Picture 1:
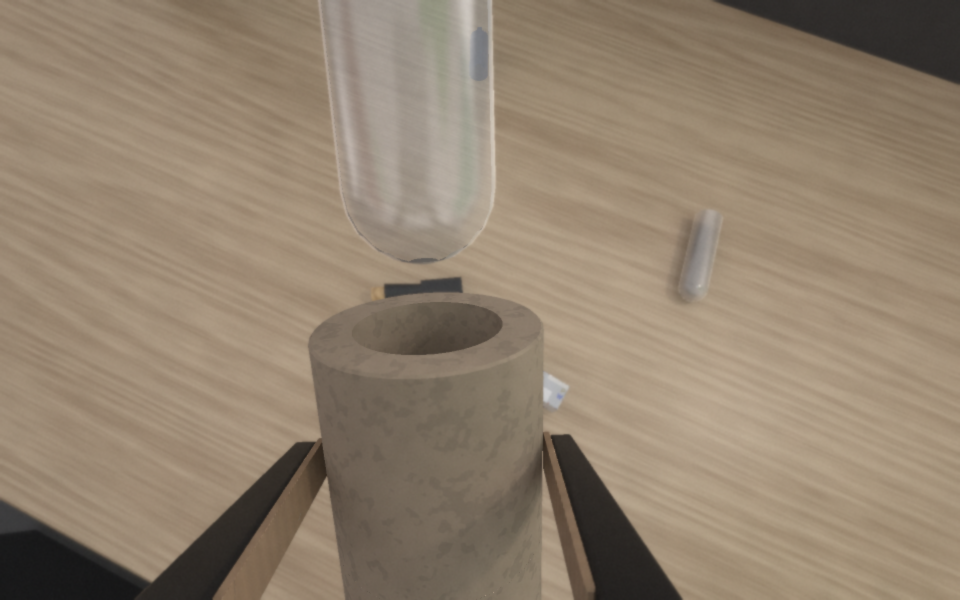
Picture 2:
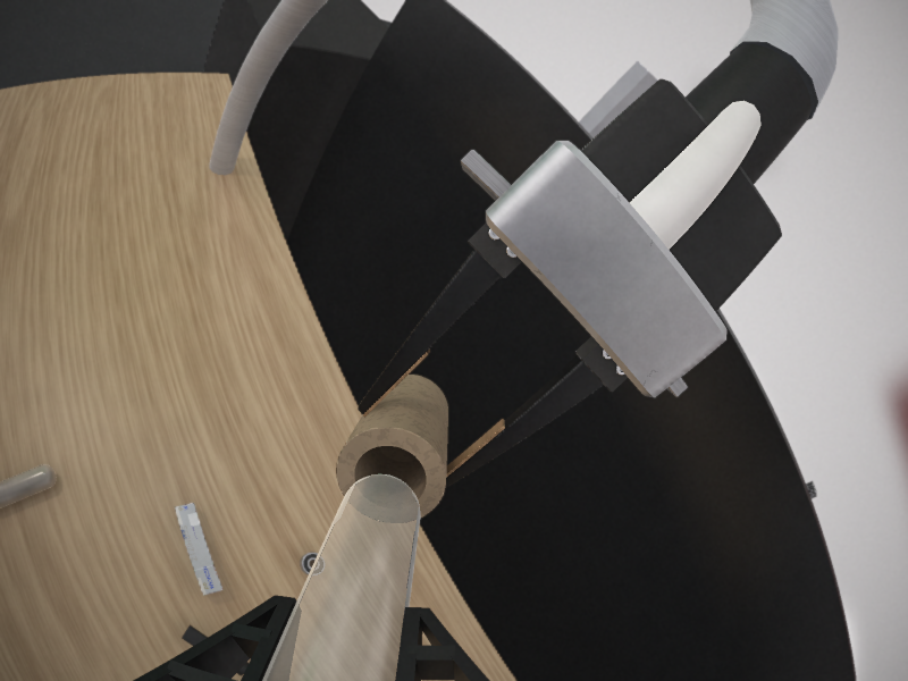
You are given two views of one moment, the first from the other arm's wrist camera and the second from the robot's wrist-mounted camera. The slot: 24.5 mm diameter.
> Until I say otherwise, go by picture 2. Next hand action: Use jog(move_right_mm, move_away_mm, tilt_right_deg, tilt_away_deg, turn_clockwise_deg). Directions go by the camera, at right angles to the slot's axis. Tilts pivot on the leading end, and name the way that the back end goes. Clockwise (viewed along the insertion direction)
jog(-0.2, 0.5, 0, 0, 0)
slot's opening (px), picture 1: [428, 324]
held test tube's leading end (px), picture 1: [423, 261]
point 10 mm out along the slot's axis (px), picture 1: [424, 265]
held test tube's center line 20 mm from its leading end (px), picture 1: [414, 125]
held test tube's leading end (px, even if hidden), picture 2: [386, 493]
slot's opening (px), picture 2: [390, 478]
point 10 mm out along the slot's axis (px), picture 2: [385, 493]
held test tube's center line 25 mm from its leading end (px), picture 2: [372, 540]
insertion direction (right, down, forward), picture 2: [0.00, -0.17, 0.99]
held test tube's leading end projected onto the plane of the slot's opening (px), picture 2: [391, 477]
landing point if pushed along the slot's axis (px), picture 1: [428, 325]
